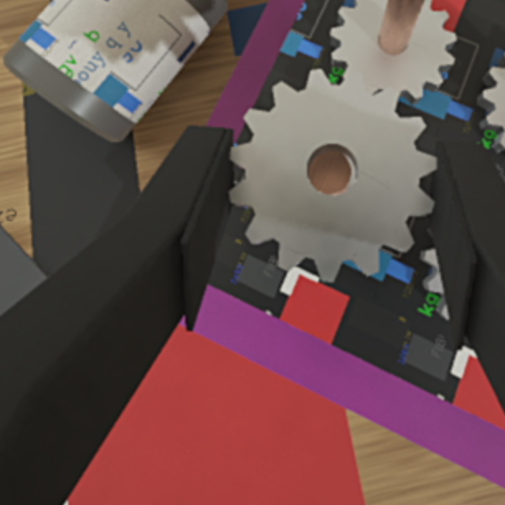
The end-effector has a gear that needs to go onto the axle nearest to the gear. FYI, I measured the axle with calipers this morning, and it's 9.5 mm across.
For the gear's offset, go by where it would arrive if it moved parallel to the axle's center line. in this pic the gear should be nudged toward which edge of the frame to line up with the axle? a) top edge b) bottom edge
a
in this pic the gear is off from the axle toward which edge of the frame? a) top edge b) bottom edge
b
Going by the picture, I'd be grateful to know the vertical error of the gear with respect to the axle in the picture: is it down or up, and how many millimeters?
Down, 1.4 mm
